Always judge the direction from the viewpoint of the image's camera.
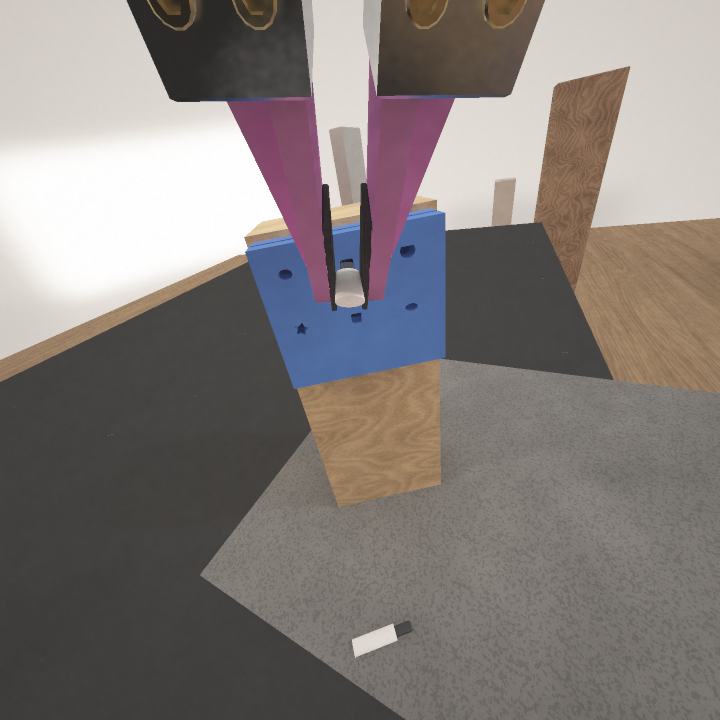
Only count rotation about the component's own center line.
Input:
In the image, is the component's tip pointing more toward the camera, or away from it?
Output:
away
